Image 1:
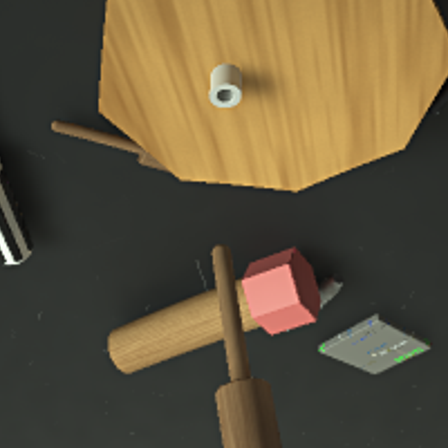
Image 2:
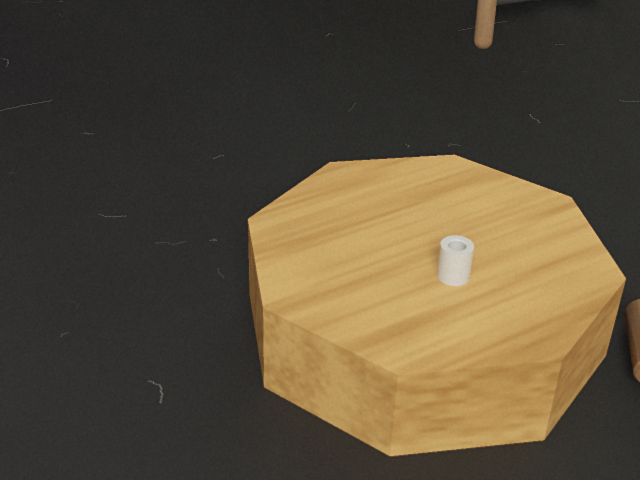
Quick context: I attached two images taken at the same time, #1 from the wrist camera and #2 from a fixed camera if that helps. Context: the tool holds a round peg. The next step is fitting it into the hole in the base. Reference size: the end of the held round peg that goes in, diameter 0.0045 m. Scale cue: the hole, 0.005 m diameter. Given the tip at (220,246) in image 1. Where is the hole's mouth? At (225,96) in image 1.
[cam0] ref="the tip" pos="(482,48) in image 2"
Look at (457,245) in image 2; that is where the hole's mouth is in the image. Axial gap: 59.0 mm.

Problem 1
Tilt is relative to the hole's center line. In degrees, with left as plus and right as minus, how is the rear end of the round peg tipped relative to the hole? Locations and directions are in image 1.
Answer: -7°
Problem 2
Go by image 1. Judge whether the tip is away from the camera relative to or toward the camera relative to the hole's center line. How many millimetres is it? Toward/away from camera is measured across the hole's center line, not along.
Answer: toward, 0.5 mm
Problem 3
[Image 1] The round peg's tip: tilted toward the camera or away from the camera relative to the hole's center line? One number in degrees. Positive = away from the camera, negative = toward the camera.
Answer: -2
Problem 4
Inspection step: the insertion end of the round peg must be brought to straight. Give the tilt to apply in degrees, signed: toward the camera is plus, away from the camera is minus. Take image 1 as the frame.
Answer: -2°
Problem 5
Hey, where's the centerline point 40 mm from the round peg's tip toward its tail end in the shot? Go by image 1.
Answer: (244,399)
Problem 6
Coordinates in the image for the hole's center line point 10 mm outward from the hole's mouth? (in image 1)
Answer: (224,116)
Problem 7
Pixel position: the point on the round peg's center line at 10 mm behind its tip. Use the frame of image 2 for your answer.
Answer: (486,7)
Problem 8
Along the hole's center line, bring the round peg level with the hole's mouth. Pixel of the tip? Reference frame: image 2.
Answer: (456,246)
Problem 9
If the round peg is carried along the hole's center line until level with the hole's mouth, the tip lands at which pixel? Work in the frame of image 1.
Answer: (223,94)
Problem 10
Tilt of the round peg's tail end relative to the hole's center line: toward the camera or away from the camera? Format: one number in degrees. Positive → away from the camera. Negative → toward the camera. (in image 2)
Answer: 7
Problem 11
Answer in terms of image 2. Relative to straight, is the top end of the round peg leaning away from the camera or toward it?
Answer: It leans 7 degrees away from the camera.
